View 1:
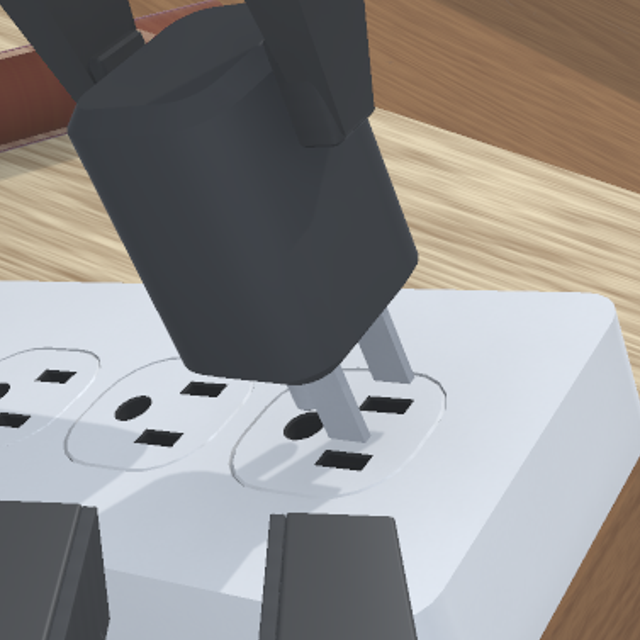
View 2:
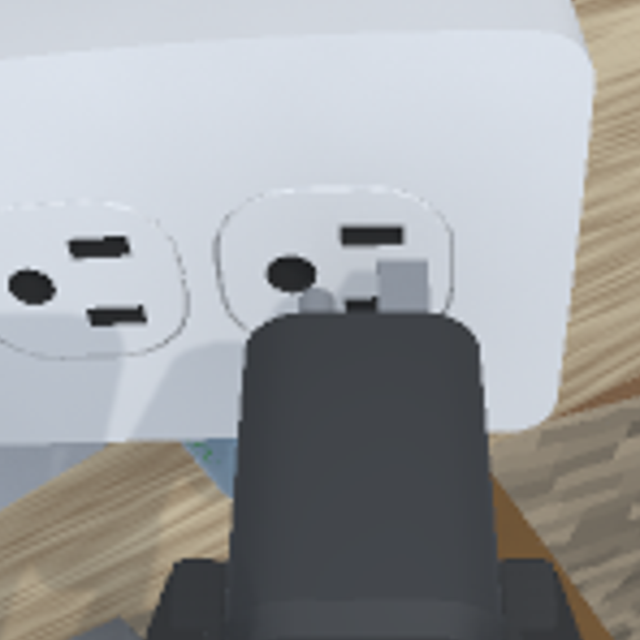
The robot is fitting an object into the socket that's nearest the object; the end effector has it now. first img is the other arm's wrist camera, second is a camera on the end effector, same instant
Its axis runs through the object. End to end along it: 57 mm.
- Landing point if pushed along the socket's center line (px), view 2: (361, 273)
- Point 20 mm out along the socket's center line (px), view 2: (333, 381)
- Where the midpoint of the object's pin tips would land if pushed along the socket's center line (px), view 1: (354, 432)
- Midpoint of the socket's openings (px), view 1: (336, 429)

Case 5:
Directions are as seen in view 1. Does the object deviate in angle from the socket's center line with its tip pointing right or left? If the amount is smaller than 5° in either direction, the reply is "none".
none

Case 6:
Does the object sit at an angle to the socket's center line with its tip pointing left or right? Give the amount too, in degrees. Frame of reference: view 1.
Right, 1°

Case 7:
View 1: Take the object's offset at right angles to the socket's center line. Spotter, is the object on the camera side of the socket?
Yes

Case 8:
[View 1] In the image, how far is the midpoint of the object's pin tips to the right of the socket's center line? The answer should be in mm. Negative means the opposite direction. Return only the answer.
2.3
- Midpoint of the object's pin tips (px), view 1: (344, 406)
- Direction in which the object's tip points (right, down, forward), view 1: [0.35, 0.79, 0.49]
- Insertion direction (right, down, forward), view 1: [0.34, 0.82, 0.47]
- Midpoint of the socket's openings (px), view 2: (335, 273)
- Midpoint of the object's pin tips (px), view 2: (361, 298)
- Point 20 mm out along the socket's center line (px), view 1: (290, 317)
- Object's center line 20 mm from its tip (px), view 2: (362, 416)

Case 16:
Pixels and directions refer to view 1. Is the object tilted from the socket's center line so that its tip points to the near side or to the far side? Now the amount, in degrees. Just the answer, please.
Far side, 2°

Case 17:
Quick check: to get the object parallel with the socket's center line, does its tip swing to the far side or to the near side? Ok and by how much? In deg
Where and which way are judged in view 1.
Near side, 2°
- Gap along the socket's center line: 4.8 mm
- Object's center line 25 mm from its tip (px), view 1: (282, 264)
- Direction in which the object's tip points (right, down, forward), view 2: [0.02, -0.81, 0.59]
